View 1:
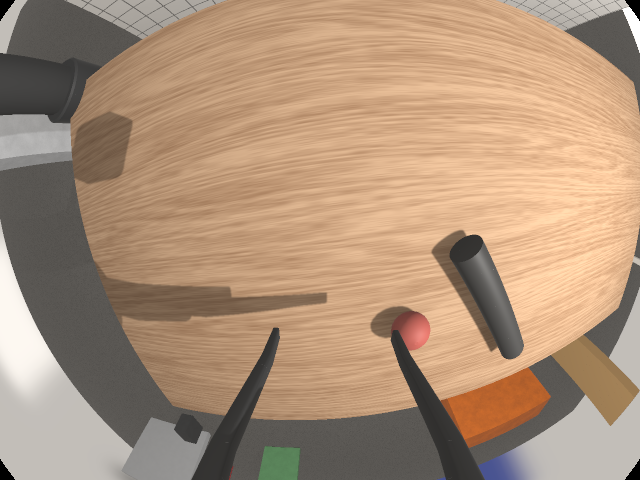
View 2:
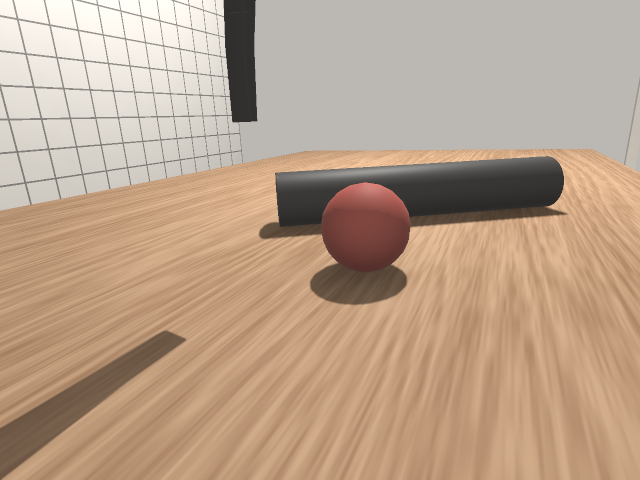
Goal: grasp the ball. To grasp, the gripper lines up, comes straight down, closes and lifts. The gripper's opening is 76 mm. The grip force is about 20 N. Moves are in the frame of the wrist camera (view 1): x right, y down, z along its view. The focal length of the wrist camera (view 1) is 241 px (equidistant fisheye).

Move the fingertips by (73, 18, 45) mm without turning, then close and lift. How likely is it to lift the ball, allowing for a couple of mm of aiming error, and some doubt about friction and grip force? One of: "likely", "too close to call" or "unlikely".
too close to call

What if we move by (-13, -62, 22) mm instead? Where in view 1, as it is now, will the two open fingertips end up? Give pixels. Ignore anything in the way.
(265, 241) and (369, 244)

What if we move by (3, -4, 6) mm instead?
(285, 325) and (394, 327)

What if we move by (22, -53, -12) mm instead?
(311, 256) and (433, 259)
